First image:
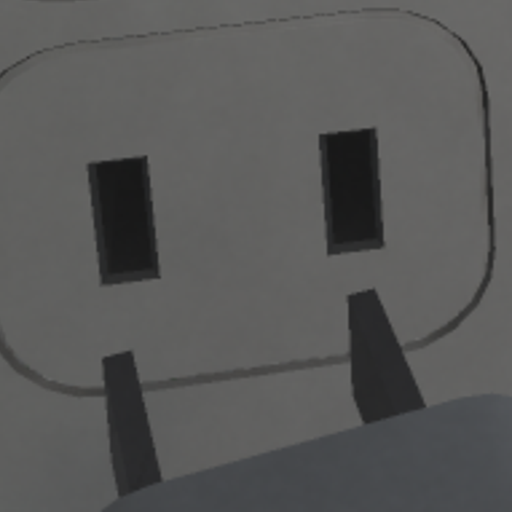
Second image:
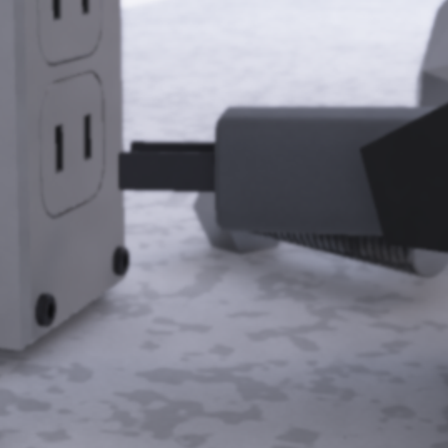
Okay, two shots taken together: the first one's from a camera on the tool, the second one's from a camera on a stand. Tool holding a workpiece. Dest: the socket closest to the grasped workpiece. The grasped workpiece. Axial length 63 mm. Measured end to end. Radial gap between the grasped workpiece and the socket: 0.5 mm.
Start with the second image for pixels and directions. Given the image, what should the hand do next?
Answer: Swing the workpiece's rear end 2° down in the image and 11° closer to the camera, pivoting on its tip. Move the workpiece 3.3 mm up in the image and 0.6 mm closer to the camera. Then push it straight in.

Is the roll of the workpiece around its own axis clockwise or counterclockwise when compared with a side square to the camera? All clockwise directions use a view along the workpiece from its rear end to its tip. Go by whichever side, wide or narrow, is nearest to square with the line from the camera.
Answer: counterclockwise
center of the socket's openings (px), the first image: [239, 206]
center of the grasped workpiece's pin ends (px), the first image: [243, 368]
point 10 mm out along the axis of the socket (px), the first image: [238, 324]
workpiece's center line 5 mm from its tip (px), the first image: [263, 432]
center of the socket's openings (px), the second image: [73, 142]
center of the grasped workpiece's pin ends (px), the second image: [124, 164]
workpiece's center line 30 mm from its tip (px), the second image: [305, 167]
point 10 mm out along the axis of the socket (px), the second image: [128, 145]
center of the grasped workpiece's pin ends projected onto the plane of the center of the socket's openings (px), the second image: [74, 161]
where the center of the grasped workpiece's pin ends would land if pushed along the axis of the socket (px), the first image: [244, 256]
